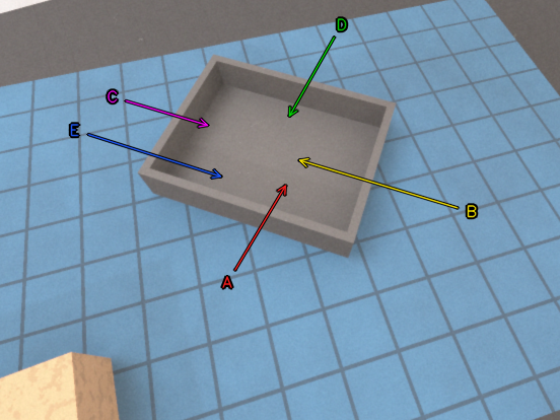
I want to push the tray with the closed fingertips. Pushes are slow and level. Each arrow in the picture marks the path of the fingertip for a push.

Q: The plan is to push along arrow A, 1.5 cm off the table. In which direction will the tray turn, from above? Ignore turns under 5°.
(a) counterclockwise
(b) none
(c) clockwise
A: a
